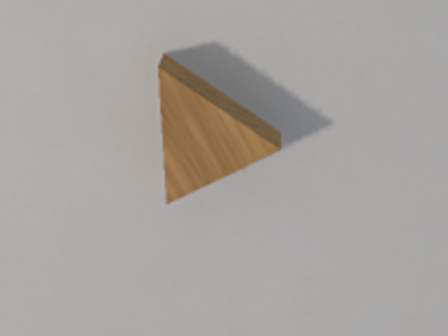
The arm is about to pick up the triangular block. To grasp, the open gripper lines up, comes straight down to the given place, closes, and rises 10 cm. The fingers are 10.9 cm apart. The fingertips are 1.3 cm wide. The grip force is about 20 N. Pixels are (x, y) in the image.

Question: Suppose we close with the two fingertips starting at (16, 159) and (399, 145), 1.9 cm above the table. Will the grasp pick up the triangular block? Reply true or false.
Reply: false
